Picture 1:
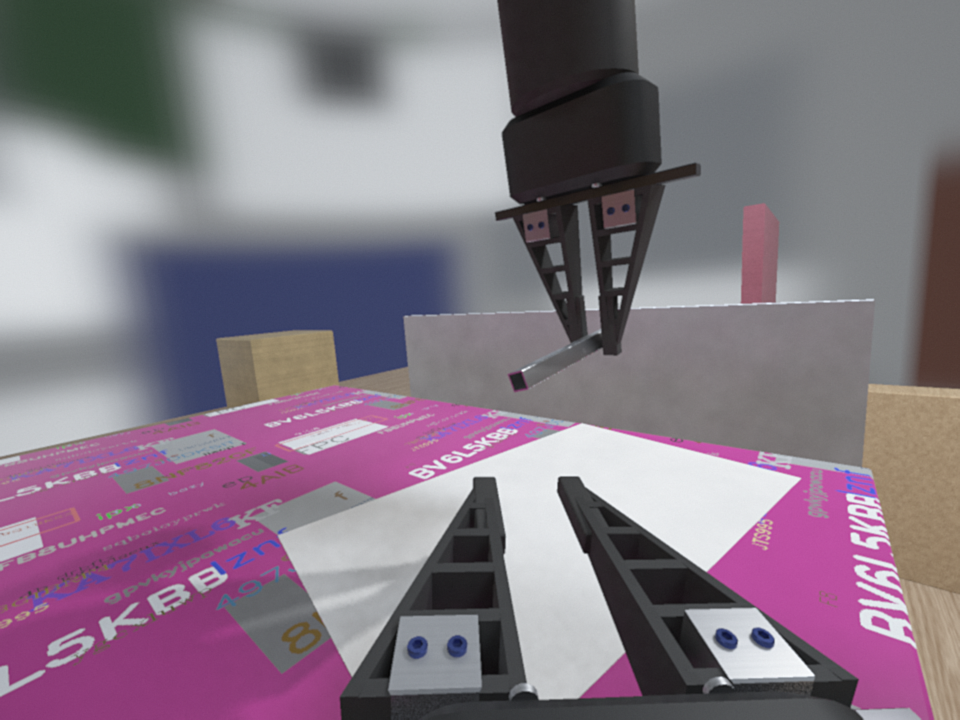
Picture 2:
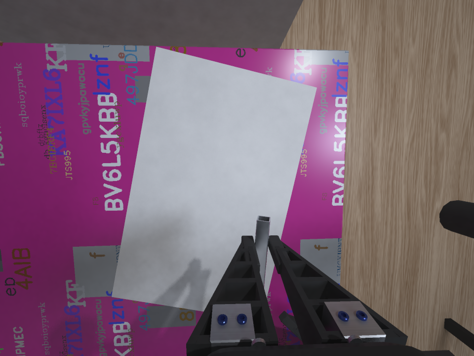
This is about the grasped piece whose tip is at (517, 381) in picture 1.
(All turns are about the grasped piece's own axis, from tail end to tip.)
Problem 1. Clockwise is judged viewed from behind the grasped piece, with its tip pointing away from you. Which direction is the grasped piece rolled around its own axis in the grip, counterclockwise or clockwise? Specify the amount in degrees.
clockwise, 16°
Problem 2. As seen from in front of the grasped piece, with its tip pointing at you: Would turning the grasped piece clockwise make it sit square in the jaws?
yes
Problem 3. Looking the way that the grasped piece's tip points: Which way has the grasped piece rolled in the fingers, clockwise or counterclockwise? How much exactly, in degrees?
clockwise, 16°
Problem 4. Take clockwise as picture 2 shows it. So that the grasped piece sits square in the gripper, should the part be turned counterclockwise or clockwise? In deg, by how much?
counterclockwise, 16°
